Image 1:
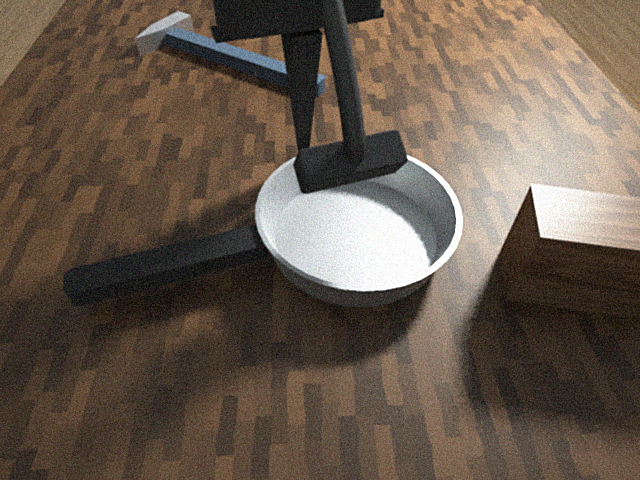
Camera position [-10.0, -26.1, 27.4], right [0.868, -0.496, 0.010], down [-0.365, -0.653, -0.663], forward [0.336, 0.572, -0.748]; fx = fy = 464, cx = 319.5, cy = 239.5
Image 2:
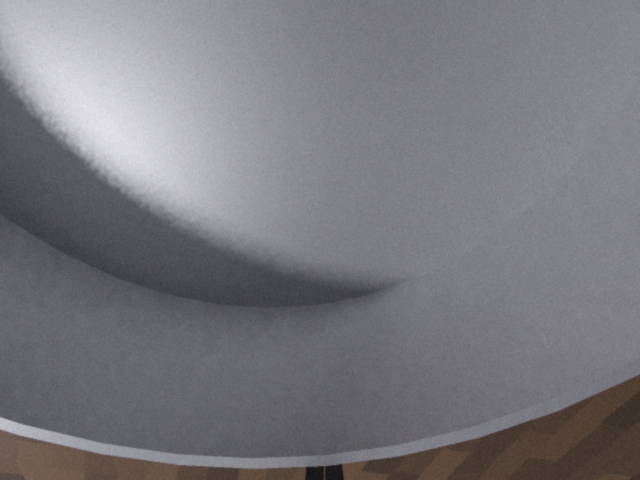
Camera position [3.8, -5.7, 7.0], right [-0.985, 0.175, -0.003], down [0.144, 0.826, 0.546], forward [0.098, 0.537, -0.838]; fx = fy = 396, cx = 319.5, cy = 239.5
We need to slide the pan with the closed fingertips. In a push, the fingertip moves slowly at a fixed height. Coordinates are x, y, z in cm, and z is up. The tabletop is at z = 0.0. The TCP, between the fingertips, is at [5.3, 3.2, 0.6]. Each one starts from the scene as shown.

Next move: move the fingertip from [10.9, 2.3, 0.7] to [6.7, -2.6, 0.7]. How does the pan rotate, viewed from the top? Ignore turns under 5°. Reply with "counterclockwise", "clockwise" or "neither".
neither

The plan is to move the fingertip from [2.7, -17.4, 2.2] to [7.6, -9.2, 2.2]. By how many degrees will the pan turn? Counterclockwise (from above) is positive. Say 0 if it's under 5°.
27

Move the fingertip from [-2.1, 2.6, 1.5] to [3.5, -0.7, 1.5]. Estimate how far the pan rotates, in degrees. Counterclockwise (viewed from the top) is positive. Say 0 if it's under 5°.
-15

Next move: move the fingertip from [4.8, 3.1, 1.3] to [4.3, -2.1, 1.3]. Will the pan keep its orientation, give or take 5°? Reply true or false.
true

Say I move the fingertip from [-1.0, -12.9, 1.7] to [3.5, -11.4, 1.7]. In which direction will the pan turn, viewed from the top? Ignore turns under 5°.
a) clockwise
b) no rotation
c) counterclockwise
c

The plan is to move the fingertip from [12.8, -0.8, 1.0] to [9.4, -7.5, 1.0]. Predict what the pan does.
It slides, and turns clockwise by about 30° (seen from above).
